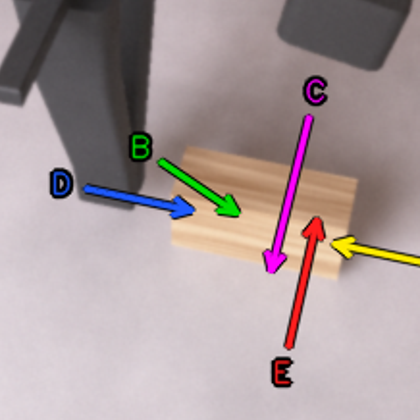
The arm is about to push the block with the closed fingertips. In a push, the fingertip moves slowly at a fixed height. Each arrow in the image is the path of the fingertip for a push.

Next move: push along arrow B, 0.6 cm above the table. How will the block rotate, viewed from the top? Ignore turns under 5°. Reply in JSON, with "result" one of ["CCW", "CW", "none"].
{"result": "CCW"}
